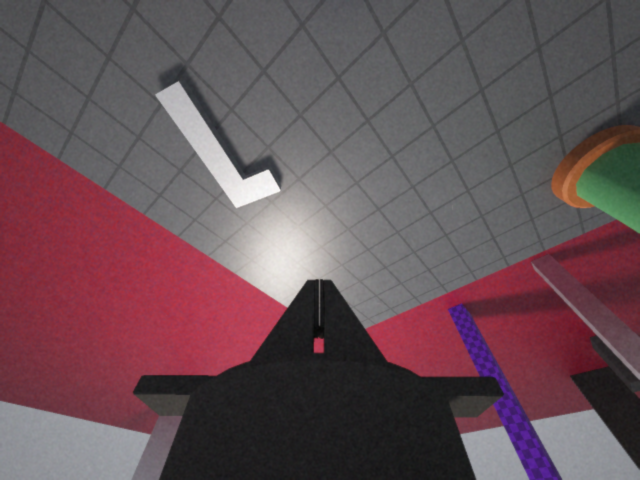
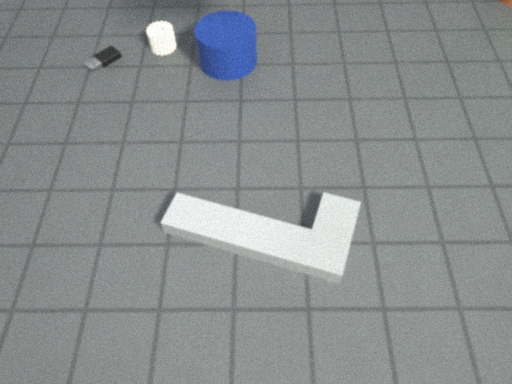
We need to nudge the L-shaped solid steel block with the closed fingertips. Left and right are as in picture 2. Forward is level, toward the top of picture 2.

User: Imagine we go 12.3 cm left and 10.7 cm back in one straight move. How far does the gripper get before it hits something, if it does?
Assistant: All the way
